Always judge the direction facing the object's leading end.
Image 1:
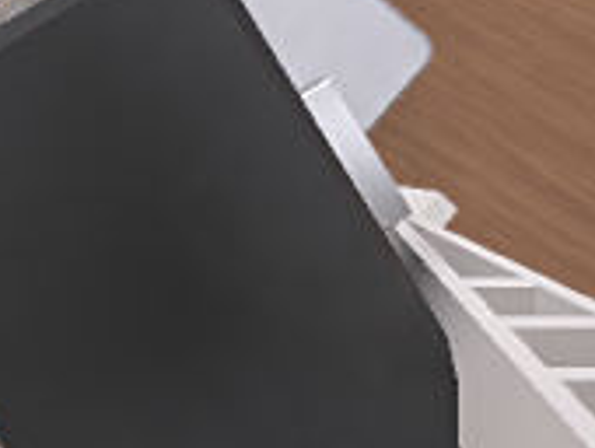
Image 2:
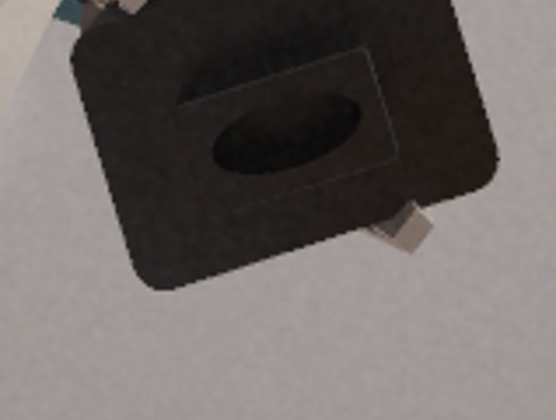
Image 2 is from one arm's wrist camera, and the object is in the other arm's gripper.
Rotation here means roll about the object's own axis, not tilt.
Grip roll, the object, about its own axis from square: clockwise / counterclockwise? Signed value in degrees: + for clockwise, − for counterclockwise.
+31.4
